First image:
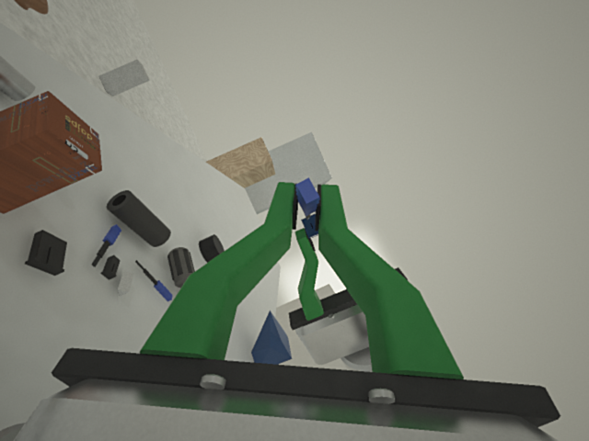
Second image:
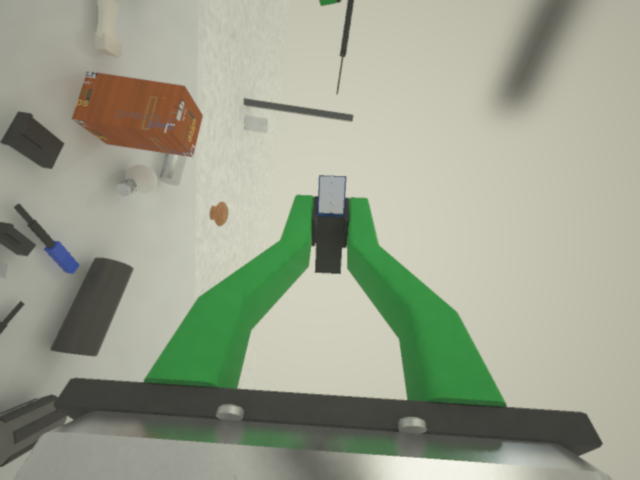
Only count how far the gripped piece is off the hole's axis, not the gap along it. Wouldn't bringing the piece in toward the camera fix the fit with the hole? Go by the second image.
Yes

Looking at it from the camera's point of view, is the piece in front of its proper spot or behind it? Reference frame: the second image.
behind

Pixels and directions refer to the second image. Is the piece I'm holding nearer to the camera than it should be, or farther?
It's farther than it should be.

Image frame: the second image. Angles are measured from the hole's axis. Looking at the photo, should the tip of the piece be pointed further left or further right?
It should be pointed further right.

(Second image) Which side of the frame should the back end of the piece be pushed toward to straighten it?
Left

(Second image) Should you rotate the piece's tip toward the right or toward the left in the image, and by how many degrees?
Toward the right, 6°
